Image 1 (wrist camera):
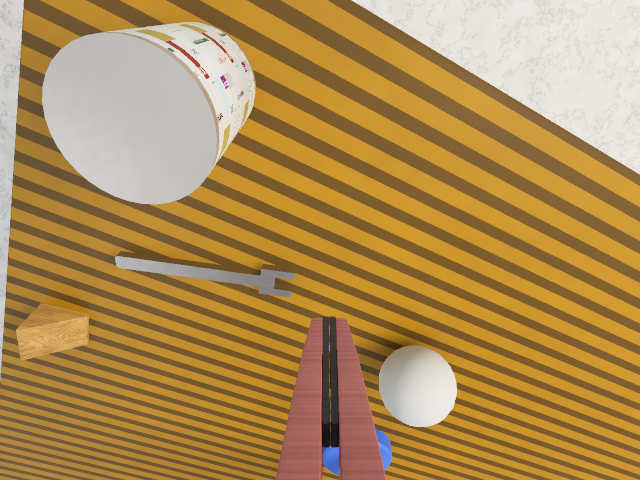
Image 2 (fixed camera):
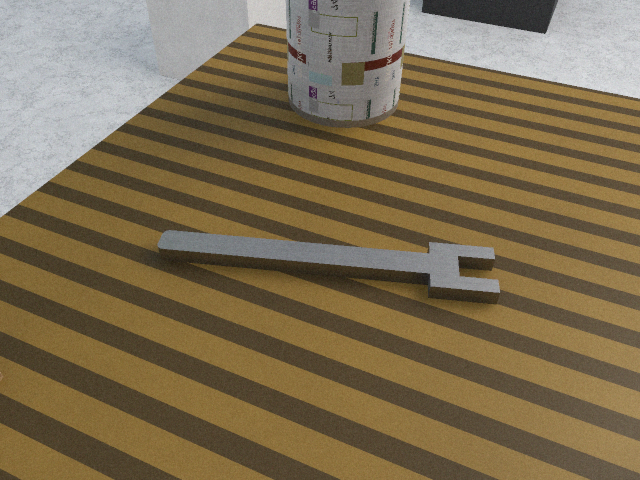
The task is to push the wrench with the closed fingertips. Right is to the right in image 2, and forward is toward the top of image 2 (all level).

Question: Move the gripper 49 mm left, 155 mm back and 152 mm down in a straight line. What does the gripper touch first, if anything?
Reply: Nothing
